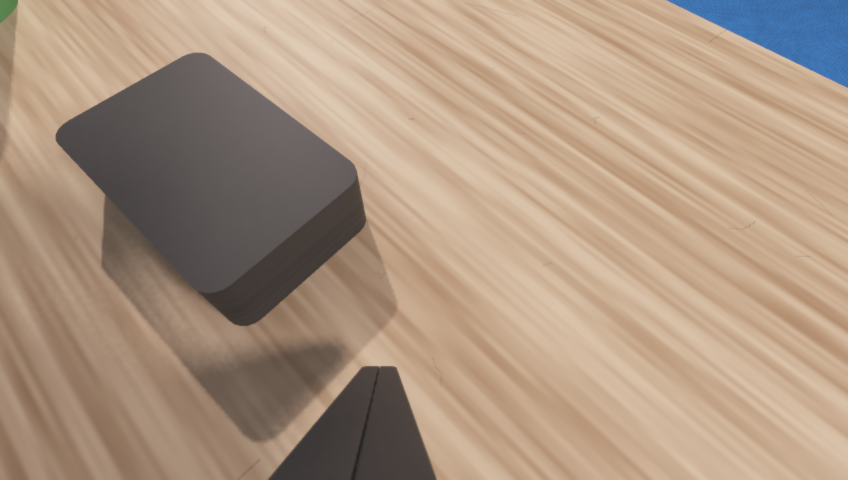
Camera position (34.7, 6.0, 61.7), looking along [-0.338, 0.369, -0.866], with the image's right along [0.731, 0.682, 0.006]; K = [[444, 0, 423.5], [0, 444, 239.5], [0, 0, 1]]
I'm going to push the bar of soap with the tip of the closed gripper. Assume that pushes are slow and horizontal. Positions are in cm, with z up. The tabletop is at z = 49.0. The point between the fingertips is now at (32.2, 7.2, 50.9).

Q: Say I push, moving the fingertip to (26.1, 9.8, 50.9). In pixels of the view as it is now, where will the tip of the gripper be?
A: (301, 172)

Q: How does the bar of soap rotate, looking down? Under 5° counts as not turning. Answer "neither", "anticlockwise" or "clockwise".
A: anticlockwise
